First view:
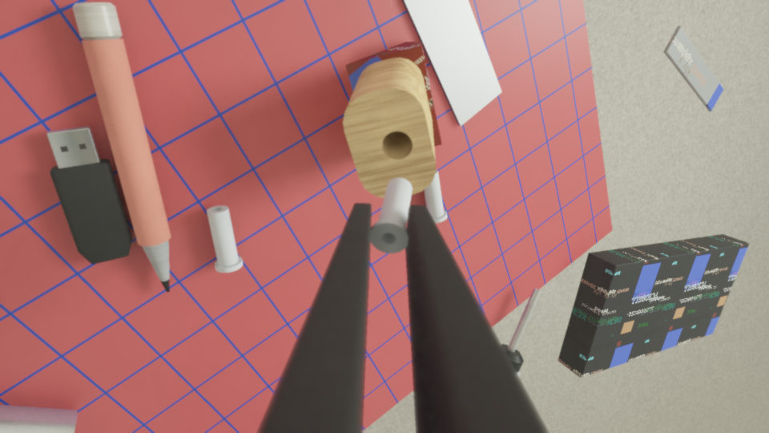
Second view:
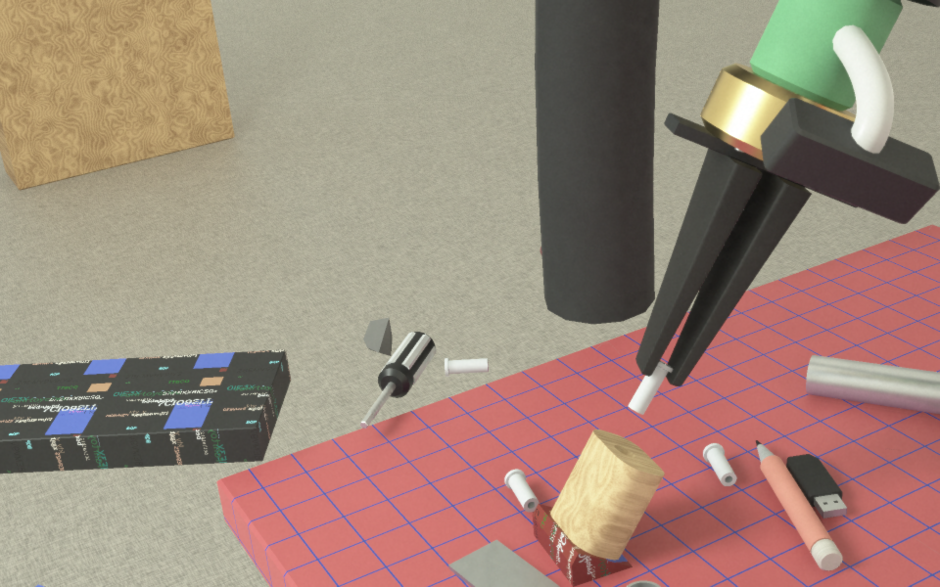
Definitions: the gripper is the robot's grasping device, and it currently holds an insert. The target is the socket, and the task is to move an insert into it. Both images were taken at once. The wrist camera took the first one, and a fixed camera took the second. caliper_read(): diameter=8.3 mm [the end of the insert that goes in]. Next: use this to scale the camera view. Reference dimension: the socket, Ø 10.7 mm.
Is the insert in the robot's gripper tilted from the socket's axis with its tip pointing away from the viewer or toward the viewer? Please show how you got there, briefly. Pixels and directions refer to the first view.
If it were straight, the insert would be seen about 28° from end-on
It's seen about 34° from end-on
Its rear end leans 34 - 28 = 6° away from the viewer, so its tip points toward the viewer
Answer: toward

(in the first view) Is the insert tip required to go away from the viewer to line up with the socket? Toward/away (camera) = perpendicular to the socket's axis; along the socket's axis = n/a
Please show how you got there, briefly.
The first view: tip at (399,188), socket at (397,145)
The second view: tip at (635,410), socket at (624,451)
Let g be the gap along the axis, d the offset away from the first view's camera, and s the offset to the right in the first view
s ≈ 1.9 mm
In the first view it looks 13.6 mm out along the axis: 0.38 g + 0.92 d - 0.01 s = 13.6
In the second view it looks 19.4 mm out along the axis: 0.97 g + 0.24 d - 0.09 s = 19.4
Solving: g = 18.4 mm, d = 7.2 mm
Answer: no
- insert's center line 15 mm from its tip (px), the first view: (393,215)
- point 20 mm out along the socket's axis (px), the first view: (395,170)
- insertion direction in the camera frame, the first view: [0.06, -0.52, 0.85]
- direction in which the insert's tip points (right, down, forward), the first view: [0.15, -0.60, 0.79]
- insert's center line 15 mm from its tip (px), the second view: (651,382)
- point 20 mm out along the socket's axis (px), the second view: (644,414)
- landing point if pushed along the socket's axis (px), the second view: (617,443)
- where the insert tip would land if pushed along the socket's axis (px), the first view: (401,164)

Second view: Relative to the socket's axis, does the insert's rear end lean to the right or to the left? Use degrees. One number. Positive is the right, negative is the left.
2

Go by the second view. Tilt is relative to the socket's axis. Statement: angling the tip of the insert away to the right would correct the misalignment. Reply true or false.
true
